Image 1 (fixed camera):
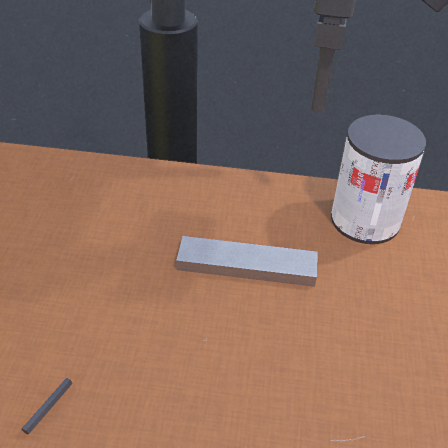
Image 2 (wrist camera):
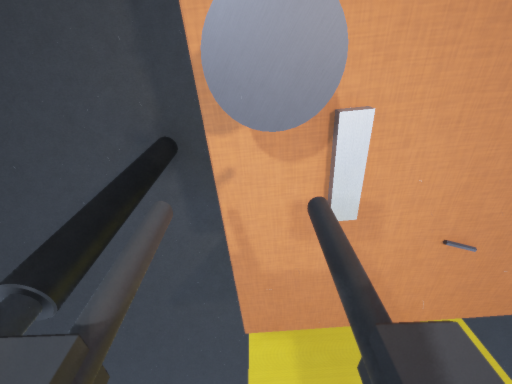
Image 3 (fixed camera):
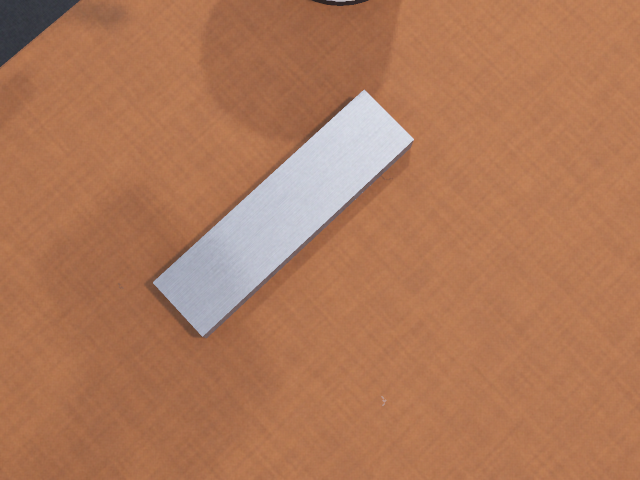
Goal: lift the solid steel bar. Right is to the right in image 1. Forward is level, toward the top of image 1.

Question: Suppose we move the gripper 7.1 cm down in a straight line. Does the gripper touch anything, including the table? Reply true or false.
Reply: false
